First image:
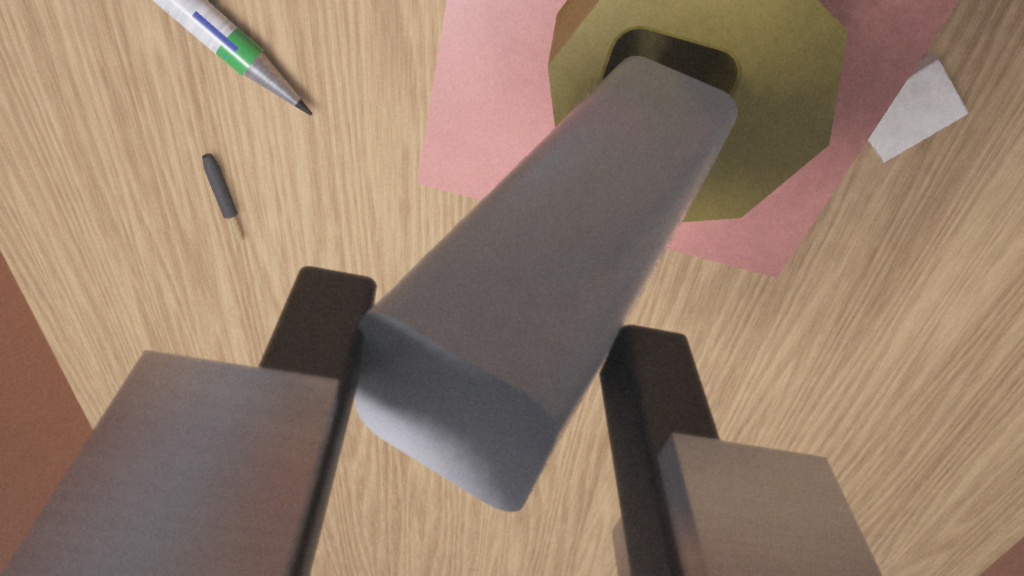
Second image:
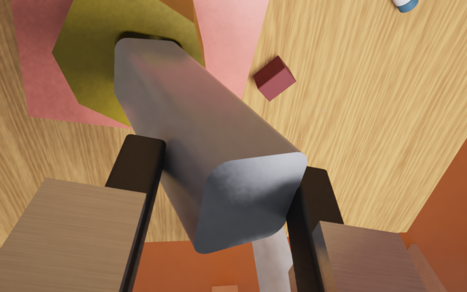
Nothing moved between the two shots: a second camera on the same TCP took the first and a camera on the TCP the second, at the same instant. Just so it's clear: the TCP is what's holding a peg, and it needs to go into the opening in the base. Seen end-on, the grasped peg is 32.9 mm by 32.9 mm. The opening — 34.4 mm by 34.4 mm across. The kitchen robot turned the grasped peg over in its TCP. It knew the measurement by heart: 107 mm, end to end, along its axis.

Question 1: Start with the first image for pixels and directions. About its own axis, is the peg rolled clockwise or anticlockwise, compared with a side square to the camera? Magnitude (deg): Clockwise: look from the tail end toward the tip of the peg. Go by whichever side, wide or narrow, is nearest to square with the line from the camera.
12° anticlockwise

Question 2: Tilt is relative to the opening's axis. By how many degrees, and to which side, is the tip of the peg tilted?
21° to the right

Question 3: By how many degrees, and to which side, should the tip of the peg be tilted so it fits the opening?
21° to the left

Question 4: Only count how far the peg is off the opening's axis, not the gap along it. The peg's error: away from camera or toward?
Away from the camera.
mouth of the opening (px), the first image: (659, 102)
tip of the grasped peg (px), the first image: (659, 130)
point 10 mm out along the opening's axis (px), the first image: (662, 117)
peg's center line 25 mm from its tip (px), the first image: (627, 173)
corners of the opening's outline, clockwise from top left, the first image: (621, 23), (747, 59), (693, 171), (581, 141)
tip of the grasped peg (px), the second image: (147, 71)
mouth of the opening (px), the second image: (149, 66)
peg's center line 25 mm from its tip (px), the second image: (162, 90)
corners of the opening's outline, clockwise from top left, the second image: (117, 29), (184, 41), (176, 97), (115, 89)
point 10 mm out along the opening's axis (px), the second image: (147, 74)
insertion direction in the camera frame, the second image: [-0.11, -0.61, 0.79]
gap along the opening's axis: 12.3 mm
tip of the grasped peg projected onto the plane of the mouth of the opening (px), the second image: (149, 61)
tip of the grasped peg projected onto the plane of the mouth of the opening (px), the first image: (656, 111)

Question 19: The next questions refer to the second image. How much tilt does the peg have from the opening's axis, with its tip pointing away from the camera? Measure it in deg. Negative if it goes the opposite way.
+9

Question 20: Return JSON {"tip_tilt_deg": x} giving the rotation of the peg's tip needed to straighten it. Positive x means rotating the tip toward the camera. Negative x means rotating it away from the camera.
{"tip_tilt_deg": 9}

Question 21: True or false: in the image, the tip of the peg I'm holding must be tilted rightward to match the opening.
True

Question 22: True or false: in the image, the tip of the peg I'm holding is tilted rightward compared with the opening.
False
